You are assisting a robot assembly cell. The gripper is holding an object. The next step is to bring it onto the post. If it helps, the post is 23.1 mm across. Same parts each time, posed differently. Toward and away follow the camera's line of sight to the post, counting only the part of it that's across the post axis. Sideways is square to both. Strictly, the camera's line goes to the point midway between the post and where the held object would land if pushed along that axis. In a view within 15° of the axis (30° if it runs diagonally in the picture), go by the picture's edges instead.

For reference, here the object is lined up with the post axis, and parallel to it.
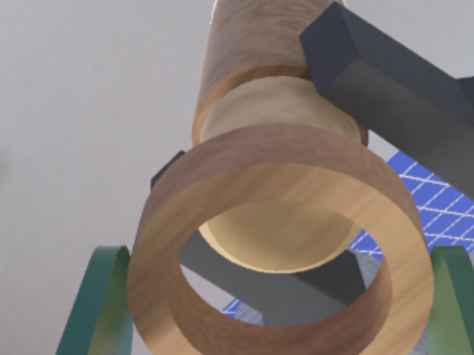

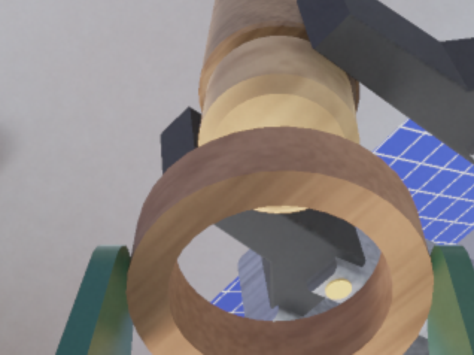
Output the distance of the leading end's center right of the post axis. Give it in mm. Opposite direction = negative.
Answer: 0.0
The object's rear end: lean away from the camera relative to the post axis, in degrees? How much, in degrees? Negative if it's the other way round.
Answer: 3
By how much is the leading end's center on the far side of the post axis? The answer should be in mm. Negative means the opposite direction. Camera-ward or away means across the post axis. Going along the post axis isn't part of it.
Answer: 0.0
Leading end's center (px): (278, 243)

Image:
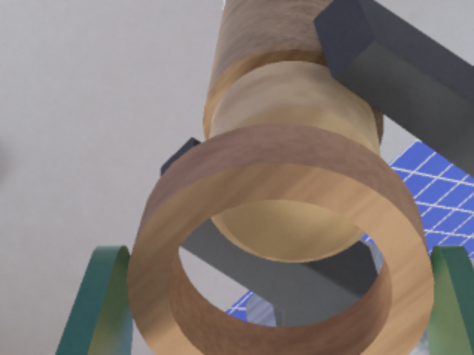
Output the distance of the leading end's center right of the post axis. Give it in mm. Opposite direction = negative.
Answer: -1.4
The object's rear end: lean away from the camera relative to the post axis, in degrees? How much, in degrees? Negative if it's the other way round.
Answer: 0
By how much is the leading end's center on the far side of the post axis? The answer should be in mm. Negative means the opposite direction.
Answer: 3.2
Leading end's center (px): (281, 245)

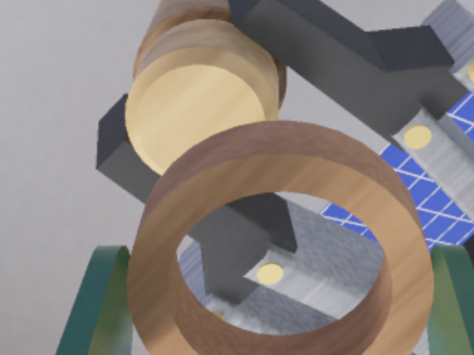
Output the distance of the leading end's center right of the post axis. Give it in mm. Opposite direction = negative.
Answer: 12.0
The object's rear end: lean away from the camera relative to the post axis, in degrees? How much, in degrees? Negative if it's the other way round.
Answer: 0
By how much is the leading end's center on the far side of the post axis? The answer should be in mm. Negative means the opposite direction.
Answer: 2.2
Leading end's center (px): (280, 248)

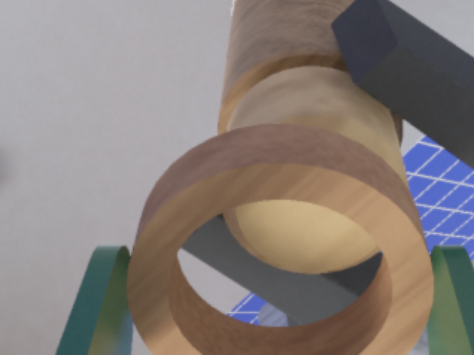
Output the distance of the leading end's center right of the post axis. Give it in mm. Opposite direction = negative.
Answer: -4.3
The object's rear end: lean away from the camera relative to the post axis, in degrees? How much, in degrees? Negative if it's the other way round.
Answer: 0
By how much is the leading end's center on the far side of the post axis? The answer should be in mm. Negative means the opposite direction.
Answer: 3.8
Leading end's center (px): (280, 245)

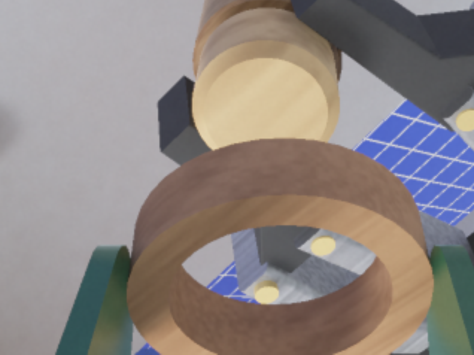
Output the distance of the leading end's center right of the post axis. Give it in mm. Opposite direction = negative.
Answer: 2.0
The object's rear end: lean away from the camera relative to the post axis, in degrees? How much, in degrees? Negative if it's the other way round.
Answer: 13
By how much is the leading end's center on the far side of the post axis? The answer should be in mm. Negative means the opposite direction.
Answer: -1.1
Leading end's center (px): (278, 239)

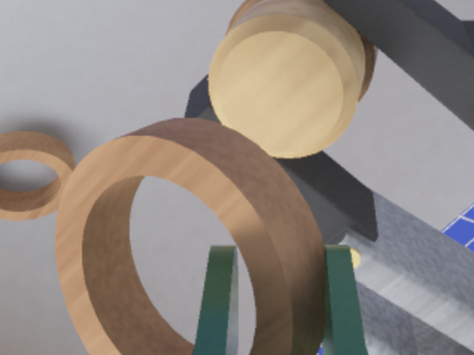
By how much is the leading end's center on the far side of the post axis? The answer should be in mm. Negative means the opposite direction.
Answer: 9.9
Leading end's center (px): (207, 255)
